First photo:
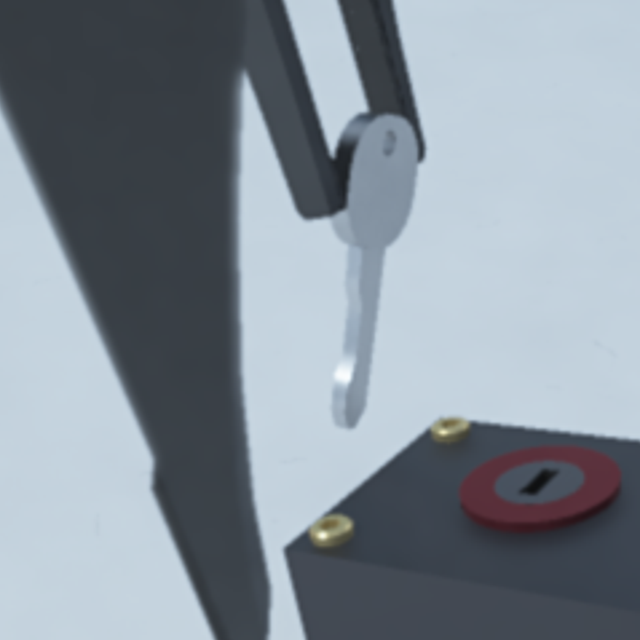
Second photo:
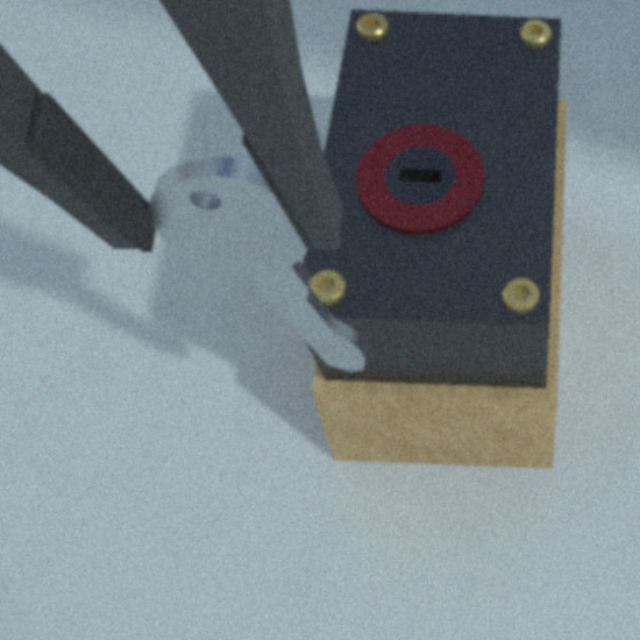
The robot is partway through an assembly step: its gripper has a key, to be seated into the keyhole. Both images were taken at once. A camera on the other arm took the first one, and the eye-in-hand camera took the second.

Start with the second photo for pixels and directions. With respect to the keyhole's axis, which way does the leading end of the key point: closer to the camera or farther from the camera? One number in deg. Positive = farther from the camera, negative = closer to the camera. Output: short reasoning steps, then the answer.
Leading end at [357, 364]
30 mm back along its center line: [268, 259]
If it were straight, that would be at [325, 283]
The difference has a component of 43.9 px farther from the camera
At about 5.99 px/mm, that's 43.9 / 5.99 = 7.3 mm
Its tail end leans asin(7.3 / 30) = 14° that way, so its leading end points closer to the camera
Answer: -14
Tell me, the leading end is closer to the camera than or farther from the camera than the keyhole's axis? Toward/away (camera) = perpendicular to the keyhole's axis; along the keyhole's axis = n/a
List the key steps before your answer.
The second photo: leading end at [357, 364], keyhole at [420, 175]
The first photo: leading end at [345, 427], keyhole at [539, 482]
Let g be the gap along the axis, d the offset away from the second photo's camera, and s the offset to the right in the second photo
s ≈ -19.2 mm
In the second photo it looks -29.9 mm out along the axis: 0.56 g + 0.82 d + 0.08 s = -29.9
In the first photo it looks 13.5 mm out along the axis: 0.89 g - 0.09 d - 0.45 s = 13.5
Solving: g = 1.8 mm, d = -35.8 mm
Answer: Closer
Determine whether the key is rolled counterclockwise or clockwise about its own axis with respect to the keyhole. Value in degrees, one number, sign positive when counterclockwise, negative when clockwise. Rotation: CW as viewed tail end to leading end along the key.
3
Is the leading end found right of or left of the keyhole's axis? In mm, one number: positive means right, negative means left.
-19.2
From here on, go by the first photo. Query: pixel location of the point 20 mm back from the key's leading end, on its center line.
[359, 307]
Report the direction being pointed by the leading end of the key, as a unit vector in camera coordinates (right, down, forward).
[-0.16, 0.92, 0.36]
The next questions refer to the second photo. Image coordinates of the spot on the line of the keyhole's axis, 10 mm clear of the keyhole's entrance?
[415, 145]
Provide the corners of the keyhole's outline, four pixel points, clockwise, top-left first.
[400, 168], [442, 169], [440, 183], [398, 181]
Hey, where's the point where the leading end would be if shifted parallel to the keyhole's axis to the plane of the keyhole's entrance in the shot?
[359, 367]
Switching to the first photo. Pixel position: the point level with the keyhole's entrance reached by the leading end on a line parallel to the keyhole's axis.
[347, 436]
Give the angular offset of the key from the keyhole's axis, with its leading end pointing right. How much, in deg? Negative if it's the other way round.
-18
